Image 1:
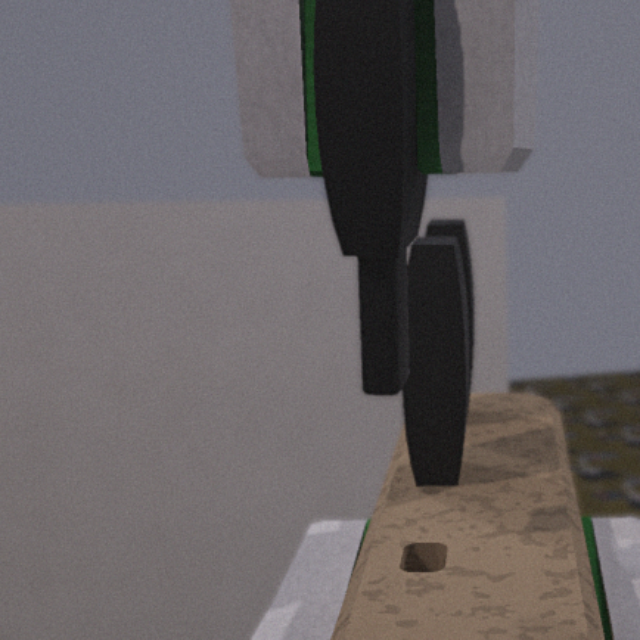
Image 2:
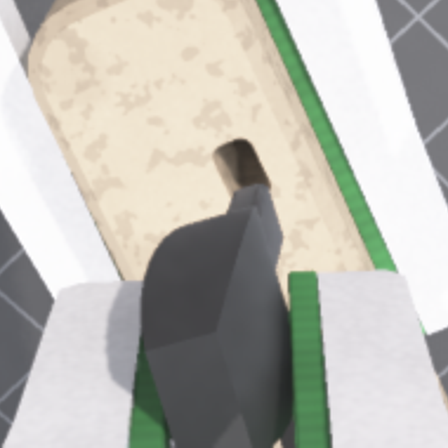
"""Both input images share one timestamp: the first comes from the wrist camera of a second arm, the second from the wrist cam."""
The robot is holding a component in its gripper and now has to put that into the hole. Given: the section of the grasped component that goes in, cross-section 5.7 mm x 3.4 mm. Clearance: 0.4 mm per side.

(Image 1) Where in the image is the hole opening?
[424, 556]
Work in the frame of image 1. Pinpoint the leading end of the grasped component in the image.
[386, 384]
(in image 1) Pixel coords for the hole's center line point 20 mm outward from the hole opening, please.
[419, 345]
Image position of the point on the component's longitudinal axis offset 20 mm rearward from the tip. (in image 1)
[379, 160]
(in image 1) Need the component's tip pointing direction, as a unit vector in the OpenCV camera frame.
[0.00, 0.96, 0.26]
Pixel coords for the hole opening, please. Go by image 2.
[241, 171]
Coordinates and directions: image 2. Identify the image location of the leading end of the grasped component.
[258, 217]
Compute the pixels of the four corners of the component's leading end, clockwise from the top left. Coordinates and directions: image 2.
[229, 190], [267, 180], [286, 243], [249, 254]
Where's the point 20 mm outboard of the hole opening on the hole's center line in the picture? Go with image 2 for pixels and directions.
[232, 260]
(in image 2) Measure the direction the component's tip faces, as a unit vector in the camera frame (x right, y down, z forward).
[0.08, -0.07, 0.99]
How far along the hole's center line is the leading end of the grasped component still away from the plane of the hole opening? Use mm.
16.8 mm
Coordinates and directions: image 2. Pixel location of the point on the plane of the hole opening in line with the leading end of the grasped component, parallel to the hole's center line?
[263, 147]
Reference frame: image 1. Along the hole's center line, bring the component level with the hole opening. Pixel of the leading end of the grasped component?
[391, 563]
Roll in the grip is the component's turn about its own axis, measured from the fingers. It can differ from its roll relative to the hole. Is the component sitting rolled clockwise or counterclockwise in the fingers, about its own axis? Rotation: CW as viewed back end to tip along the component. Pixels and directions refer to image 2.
Counterclockwise
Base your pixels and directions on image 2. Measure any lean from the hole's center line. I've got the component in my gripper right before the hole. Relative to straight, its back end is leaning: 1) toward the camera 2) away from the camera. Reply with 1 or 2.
1
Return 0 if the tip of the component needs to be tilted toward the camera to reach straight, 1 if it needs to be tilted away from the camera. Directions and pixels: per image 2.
0
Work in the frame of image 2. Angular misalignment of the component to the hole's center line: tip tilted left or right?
Right
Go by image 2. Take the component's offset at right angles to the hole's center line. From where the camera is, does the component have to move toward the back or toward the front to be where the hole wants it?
back
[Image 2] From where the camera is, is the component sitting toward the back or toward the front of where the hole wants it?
front
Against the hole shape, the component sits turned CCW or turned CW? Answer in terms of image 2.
CW
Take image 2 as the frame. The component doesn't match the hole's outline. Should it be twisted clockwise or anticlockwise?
anticlockwise
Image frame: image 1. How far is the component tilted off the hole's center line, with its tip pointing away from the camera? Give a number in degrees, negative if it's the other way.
7
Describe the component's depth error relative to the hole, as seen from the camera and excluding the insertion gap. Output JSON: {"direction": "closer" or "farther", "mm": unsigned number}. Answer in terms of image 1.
{"direction": "closer", "mm": 1.1}
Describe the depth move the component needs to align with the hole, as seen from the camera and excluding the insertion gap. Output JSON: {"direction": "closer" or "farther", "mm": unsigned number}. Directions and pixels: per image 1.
{"direction": "farther", "mm": 1.1}
